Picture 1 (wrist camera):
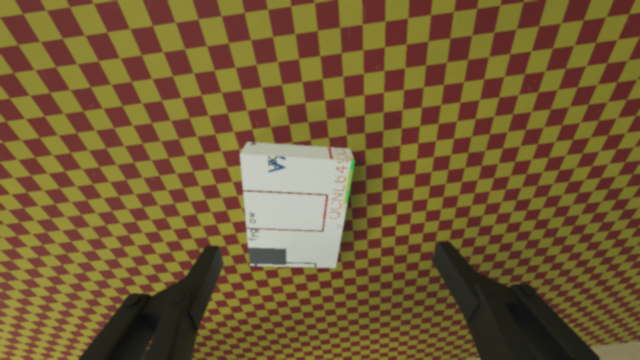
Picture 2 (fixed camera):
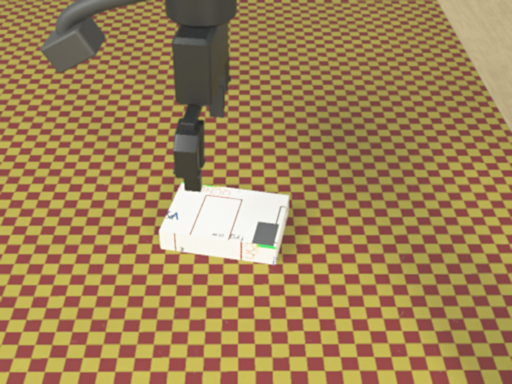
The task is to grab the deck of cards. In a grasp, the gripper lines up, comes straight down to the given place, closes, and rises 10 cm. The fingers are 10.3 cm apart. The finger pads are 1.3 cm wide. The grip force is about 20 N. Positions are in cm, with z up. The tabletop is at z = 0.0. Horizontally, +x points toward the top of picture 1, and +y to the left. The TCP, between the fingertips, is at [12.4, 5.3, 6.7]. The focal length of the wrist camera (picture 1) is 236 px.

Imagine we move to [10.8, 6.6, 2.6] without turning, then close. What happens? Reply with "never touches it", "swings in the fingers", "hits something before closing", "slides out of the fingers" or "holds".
never touches it

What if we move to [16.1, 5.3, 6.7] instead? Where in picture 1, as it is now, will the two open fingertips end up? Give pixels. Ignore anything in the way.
[202, 189] and [456, 188]

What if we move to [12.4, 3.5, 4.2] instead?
[267, 219] and [444, 217]

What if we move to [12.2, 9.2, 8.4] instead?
[114, 293] and [362, 287]

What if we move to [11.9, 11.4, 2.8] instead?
[143, 214] and [309, 212]

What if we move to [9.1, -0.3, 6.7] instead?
[337, 294] and [517, 289]

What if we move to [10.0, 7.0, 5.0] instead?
[209, 262] and [383, 259]
